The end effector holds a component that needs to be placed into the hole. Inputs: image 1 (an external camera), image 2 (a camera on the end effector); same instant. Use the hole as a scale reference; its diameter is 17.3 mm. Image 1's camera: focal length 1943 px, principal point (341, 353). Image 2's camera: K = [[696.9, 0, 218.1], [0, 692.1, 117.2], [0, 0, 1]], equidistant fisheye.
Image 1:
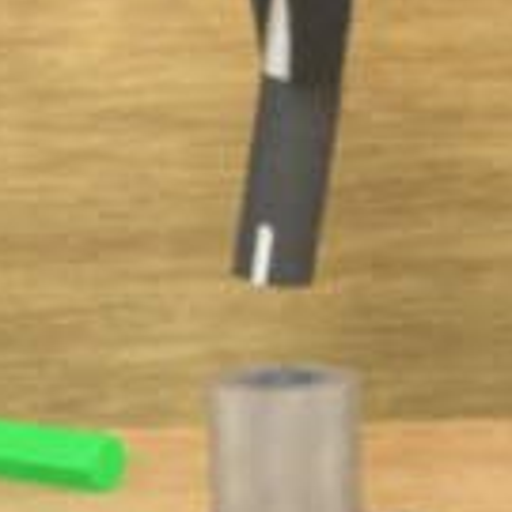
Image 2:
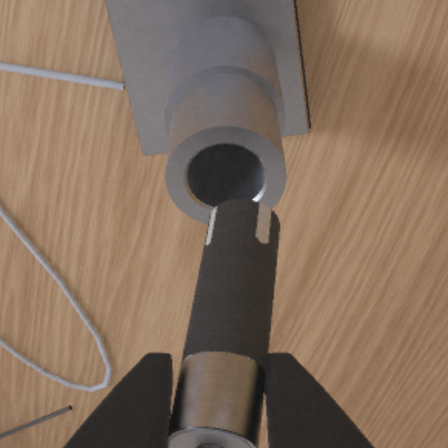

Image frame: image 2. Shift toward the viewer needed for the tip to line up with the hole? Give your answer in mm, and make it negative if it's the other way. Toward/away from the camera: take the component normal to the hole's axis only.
-0.4
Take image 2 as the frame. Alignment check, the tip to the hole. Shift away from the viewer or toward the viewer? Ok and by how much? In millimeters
Away, 0.4 mm
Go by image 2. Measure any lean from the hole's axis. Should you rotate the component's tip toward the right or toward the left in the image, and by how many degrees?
Toward the left, 8°
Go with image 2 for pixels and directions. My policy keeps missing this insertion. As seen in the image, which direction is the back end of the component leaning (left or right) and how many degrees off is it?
Left, 8 degrees
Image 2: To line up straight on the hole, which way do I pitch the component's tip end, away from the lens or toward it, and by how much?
Away from the lens, 9°
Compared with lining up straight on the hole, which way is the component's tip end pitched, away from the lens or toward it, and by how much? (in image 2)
Toward the lens, 9°
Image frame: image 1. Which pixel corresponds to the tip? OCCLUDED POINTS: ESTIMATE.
(272, 278)
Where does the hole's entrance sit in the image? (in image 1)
(282, 376)
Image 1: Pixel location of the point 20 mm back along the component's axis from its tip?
(289, 167)
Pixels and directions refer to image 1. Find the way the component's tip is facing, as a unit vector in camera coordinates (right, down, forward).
[-0.16, 0.95, 0.25]
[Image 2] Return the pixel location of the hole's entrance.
(226, 178)
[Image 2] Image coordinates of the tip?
(244, 222)
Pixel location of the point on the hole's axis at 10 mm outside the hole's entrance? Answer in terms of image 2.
(226, 205)
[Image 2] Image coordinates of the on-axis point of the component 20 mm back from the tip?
(233, 301)
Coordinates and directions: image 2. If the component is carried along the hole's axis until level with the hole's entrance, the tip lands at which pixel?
(242, 177)
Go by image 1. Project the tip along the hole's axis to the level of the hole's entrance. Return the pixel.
(275, 373)
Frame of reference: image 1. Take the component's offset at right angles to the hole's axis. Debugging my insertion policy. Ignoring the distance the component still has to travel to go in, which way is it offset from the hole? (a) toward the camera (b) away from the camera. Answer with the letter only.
b
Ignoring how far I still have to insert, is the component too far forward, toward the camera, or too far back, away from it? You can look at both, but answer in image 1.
It's too far back.
